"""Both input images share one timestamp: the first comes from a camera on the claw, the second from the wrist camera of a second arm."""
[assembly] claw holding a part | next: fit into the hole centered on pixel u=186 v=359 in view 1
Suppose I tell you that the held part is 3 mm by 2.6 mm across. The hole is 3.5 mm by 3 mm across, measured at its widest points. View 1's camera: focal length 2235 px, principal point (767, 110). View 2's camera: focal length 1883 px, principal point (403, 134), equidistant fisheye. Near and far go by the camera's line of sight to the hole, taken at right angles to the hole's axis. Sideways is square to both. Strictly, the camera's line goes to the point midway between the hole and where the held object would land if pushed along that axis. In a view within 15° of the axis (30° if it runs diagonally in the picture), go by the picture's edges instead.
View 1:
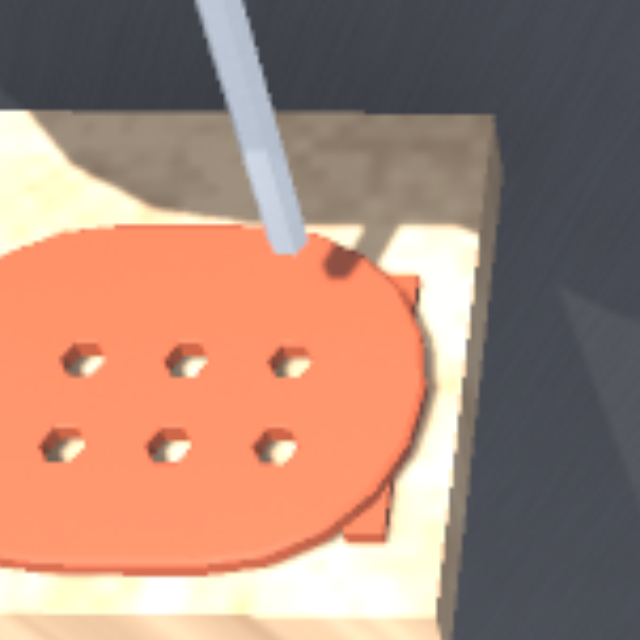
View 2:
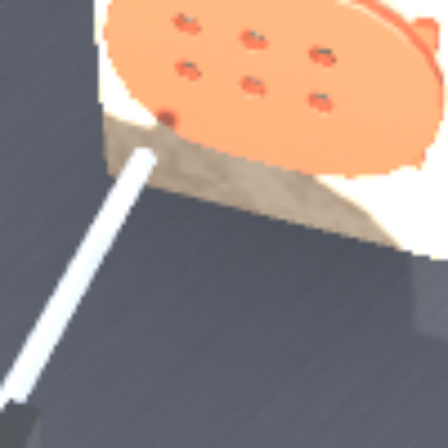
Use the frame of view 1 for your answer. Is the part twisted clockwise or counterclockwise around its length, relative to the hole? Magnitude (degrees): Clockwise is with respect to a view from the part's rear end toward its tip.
Unclear from this view: probably between 27 degrees clockwise and 5 degrees counterclockwise. I'd look again from closer, or from another side.
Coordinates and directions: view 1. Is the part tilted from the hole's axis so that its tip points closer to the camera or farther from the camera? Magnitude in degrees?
Farther, 4 degrees
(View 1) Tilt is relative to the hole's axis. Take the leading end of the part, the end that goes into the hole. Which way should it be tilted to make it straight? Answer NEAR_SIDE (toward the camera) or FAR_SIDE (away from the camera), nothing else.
NEAR_SIDE
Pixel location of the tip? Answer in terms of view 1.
(288, 241)
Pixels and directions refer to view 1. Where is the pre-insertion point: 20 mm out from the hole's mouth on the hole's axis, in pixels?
(126, 206)
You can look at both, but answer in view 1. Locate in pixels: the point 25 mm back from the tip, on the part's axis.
(230, 39)
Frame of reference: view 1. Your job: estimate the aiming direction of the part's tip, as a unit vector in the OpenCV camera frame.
[-0.02, 0.57, 0.82]
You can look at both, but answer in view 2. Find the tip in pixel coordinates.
(145, 155)
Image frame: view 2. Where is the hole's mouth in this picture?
(252, 87)
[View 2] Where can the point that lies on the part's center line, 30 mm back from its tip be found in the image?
(39, 346)
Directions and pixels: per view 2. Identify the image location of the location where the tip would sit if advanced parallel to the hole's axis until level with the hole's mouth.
(177, 88)
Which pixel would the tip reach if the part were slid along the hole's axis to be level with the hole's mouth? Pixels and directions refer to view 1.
(312, 322)
